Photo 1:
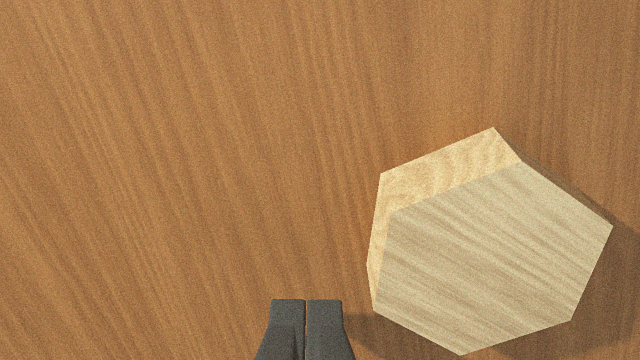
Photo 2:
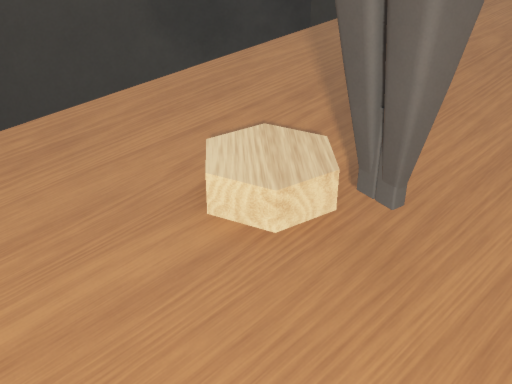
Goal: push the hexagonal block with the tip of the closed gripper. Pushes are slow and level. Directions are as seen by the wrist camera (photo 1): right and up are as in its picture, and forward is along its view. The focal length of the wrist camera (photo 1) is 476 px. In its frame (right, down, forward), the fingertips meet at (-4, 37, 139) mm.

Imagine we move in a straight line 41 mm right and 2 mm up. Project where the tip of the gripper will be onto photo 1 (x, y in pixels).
(447, 302)

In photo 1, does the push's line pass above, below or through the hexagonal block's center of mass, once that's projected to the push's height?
Below it

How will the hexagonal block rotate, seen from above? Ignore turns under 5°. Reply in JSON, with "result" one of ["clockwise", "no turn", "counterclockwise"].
{"result": "counterclockwise"}
